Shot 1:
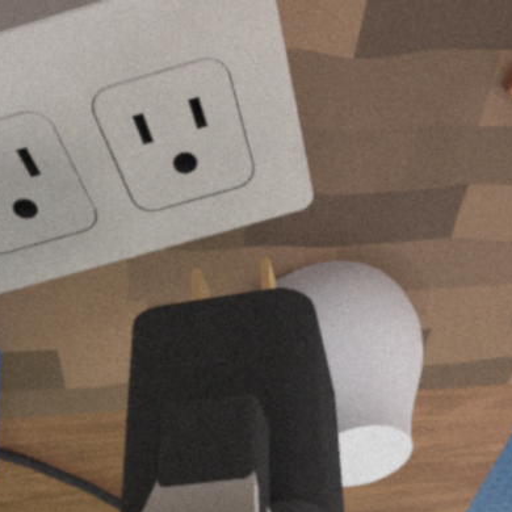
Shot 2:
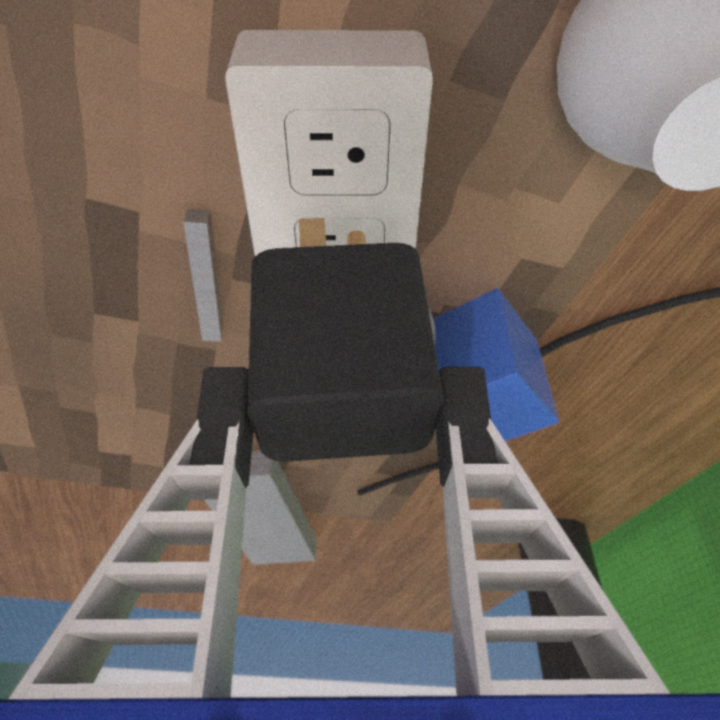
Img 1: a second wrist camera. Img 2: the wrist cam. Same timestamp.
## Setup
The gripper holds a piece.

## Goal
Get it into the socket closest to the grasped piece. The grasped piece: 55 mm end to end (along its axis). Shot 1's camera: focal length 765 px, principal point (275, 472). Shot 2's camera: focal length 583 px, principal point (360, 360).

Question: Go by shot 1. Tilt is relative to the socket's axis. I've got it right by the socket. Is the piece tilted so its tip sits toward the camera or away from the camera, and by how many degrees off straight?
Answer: Tip toward the camera, 5°
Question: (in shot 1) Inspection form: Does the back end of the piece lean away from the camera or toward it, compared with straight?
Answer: The back end leans 5° away from the camera.
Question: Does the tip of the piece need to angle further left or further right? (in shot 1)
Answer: Further left
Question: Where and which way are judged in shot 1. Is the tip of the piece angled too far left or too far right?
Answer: Too far right
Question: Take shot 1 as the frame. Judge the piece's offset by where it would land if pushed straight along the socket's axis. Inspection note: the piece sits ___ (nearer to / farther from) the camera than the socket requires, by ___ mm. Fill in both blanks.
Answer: Nearer to, 1 mm
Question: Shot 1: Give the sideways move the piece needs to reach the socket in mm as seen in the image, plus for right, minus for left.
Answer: -8 mm
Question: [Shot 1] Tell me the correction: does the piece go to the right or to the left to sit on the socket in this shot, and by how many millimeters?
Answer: To the left, 8 millimeters
